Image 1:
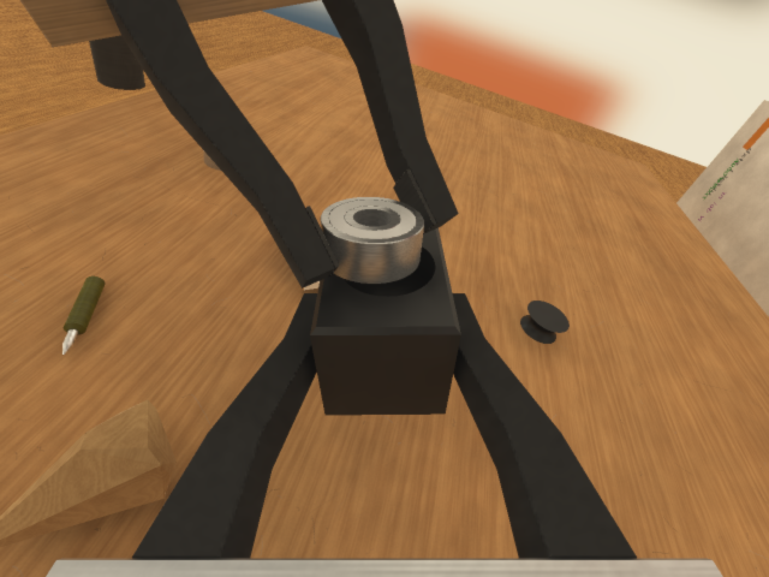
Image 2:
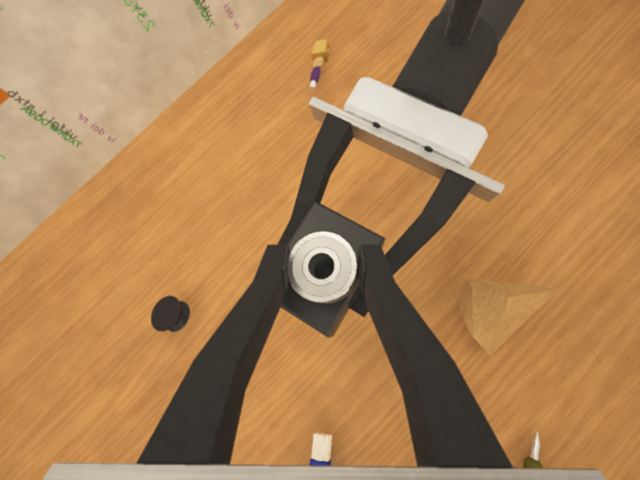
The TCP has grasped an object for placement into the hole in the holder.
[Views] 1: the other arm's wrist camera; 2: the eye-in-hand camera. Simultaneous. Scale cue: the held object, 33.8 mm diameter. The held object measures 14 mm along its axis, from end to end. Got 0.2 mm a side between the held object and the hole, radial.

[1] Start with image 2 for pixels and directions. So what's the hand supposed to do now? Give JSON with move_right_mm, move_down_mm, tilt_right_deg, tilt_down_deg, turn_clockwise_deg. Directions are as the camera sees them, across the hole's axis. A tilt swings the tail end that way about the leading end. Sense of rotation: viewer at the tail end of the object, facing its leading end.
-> {"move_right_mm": -4.8, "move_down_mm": -2.8, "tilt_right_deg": 5, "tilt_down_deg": -3, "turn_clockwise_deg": 0}
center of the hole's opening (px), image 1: (387, 264)
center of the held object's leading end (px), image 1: (371, 255)
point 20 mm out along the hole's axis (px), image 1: (387, 214)
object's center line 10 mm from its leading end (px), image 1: (372, 229)
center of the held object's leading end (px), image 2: (326, 270)
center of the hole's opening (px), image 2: (317, 266)
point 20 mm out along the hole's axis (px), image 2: (313, 258)
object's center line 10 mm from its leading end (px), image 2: (322, 267)
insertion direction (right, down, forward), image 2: [0.10, 0.27, 0.96]
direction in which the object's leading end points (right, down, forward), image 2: [0.19, 0.22, 0.96]
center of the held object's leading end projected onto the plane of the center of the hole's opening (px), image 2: (326, 271)
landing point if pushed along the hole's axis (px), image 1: (371, 264)

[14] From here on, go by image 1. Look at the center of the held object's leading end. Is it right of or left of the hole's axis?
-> left

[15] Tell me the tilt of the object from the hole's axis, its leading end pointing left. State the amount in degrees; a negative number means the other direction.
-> 3

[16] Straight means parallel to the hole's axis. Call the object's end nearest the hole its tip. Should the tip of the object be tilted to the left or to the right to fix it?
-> The tip should be tilted to the right.
